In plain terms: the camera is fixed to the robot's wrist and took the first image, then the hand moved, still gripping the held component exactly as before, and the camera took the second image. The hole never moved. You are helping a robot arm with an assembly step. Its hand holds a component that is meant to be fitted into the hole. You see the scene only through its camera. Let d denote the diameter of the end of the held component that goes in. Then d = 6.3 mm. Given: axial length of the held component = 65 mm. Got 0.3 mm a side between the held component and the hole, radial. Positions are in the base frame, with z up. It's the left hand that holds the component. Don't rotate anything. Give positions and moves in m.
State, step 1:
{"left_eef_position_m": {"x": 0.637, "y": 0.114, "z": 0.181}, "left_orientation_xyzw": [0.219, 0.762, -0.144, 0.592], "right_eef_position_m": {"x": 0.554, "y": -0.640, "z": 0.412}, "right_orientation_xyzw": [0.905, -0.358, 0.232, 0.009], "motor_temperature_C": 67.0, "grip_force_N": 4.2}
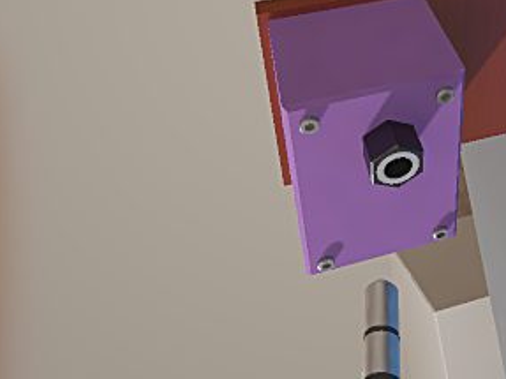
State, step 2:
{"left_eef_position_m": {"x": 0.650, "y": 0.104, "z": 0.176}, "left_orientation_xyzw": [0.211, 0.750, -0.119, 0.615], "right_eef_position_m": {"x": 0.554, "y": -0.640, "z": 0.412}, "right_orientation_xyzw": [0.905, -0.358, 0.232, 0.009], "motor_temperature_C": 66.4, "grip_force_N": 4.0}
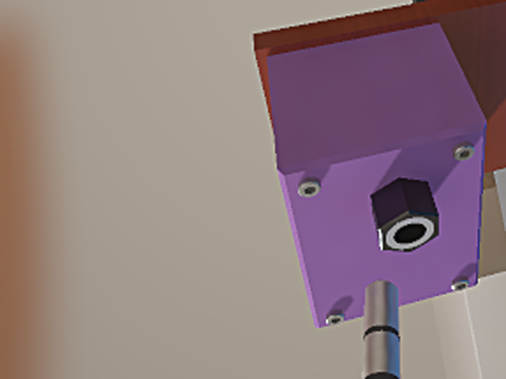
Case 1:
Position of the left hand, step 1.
{"x": 0.637, "y": 0.114, "z": 0.181}
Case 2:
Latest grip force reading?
4.0 N
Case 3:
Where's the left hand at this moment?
{"x": 0.650, "y": 0.104, "z": 0.176}
